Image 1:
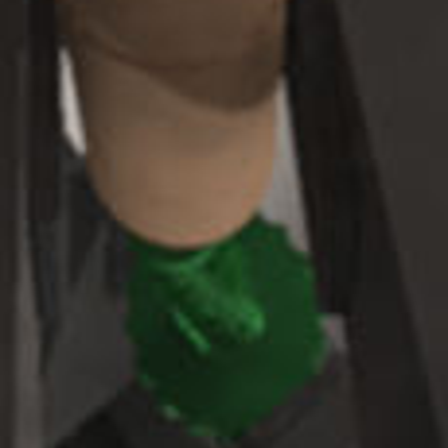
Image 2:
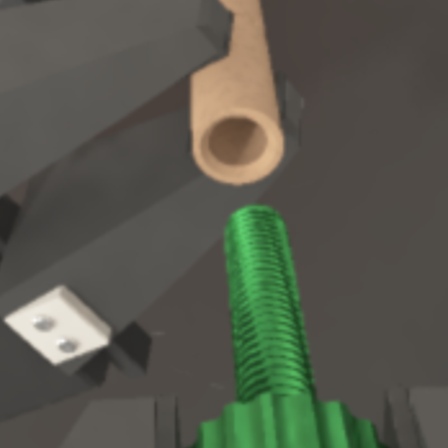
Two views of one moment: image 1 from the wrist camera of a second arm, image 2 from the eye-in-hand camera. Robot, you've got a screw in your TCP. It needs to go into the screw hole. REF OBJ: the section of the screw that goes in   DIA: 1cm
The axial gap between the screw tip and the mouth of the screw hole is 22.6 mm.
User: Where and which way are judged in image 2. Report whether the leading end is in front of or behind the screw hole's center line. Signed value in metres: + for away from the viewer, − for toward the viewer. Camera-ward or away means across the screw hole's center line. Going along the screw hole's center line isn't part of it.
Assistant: 0.001
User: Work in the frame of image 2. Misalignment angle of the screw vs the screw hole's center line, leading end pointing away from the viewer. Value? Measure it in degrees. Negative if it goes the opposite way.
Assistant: 6.9
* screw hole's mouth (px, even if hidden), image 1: (179, 136)
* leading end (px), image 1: (171, 209)
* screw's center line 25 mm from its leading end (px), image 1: (199, 266)
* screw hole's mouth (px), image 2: (238, 146)
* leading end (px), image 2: (255, 230)
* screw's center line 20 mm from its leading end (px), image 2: (265, 310)
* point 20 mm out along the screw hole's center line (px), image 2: (245, 218)
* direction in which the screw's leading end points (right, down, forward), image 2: [0.03, -0.30, 0.95]
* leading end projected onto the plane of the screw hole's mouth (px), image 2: (246, 148)
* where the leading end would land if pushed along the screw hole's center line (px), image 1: (164, 124)
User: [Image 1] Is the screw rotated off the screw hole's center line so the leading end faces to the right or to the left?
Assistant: left
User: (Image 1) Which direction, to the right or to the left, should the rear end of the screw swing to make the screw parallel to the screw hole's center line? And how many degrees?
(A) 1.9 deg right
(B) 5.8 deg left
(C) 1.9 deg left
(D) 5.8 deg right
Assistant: B
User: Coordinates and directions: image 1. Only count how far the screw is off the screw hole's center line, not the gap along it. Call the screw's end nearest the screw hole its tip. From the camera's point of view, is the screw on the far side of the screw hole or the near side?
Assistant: The far side
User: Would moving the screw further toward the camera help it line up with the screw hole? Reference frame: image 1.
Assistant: Yes
